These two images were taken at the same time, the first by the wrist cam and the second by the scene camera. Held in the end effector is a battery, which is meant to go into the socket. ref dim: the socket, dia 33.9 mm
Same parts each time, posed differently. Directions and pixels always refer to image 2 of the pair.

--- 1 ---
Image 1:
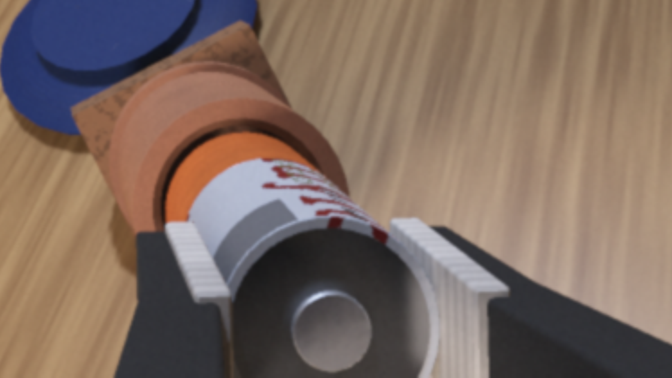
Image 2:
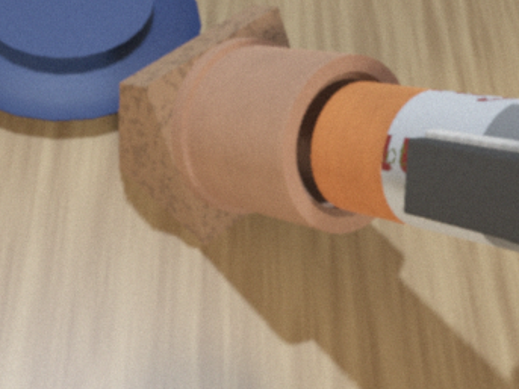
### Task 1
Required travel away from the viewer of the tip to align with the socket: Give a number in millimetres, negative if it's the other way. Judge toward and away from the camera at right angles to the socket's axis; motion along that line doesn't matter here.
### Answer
0
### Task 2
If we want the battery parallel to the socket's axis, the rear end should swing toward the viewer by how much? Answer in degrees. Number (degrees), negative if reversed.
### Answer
0
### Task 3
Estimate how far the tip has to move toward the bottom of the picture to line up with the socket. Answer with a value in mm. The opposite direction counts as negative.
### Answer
0
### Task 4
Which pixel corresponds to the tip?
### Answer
(357, 146)

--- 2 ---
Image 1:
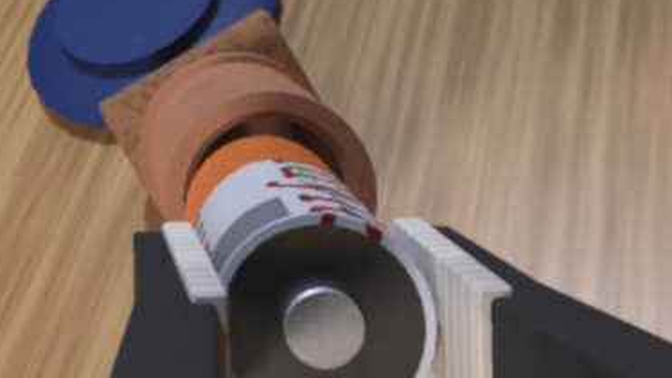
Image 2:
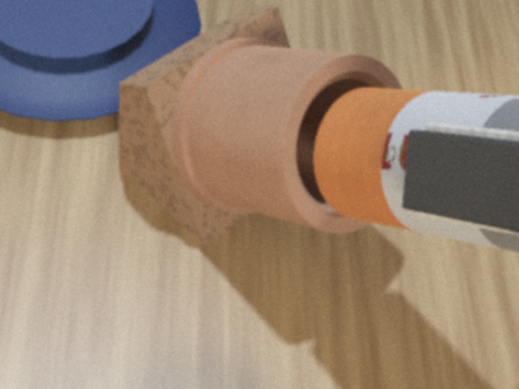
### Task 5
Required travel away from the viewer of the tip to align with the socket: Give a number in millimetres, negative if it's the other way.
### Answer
3
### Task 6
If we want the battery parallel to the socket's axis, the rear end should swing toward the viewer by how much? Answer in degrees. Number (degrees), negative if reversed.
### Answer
-4
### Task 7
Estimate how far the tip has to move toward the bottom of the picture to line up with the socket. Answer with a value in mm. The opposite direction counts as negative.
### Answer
-2
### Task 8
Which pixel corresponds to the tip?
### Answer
(364, 153)

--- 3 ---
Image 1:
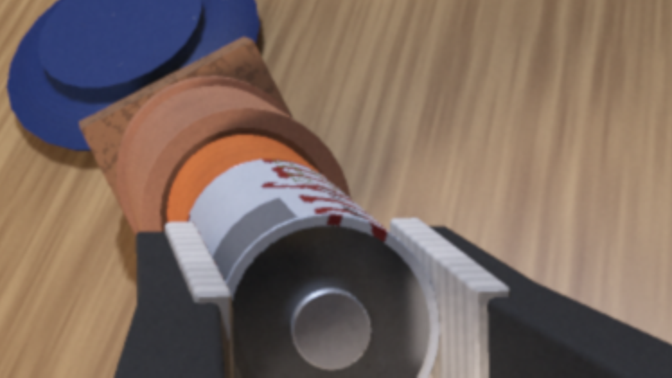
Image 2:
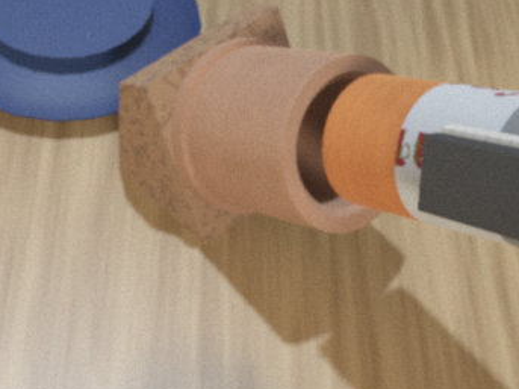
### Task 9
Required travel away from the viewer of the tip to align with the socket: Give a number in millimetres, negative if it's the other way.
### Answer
2
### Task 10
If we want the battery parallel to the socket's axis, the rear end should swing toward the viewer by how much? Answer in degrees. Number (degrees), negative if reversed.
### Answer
0
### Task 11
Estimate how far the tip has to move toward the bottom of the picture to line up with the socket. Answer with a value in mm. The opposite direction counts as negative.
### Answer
2
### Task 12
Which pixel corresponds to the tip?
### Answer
(370, 139)
